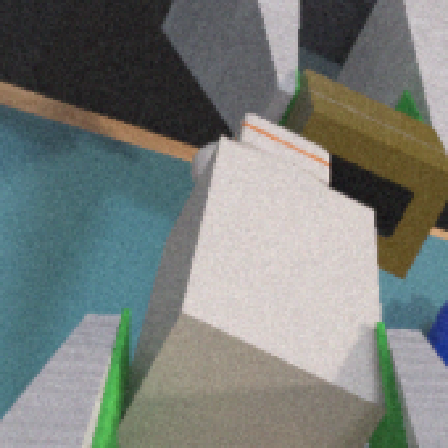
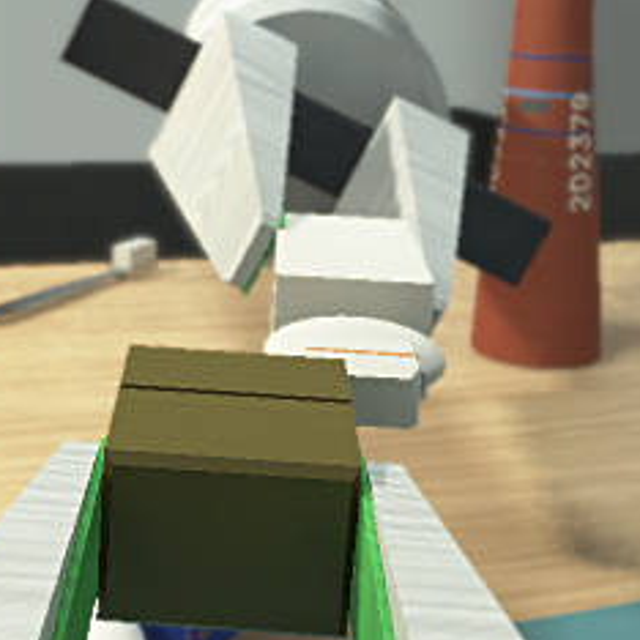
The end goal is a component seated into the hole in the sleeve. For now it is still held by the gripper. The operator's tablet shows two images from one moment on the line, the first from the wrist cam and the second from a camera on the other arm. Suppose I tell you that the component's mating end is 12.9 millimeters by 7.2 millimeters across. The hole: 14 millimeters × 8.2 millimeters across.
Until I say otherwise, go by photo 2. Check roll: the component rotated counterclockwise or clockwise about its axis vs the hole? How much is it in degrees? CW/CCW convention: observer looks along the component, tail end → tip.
clockwise, 1°
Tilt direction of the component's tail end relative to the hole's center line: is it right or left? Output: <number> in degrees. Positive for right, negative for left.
1
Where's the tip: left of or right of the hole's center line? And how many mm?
right, 15 mm
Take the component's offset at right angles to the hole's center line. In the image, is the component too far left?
No
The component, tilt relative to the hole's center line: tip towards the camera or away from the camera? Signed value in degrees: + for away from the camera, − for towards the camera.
-6
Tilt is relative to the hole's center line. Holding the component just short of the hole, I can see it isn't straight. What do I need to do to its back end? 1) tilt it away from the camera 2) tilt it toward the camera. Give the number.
2
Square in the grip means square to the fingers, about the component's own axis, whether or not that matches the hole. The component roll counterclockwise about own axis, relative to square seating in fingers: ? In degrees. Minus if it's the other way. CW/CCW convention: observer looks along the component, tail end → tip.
-24
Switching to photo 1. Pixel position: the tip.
[277, 147]
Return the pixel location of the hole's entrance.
[359, 196]
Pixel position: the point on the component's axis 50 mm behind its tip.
[255, 346]
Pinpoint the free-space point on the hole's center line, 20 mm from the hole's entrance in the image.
[373, 253]
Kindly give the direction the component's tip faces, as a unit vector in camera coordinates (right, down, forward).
[0.10, -0.28, 0.95]
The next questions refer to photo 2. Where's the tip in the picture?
[363, 401]
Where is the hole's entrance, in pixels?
[232, 425]
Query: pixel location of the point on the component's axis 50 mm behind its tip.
[341, 285]
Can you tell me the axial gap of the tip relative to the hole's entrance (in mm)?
3 mm
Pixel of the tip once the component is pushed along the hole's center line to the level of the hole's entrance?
[365, 414]
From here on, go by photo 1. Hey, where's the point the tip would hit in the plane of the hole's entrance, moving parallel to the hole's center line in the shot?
[276, 140]
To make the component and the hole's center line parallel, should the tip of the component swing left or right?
left
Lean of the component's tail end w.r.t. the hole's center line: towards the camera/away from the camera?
away
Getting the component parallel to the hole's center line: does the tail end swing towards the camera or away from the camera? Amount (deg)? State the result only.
towards, 4°
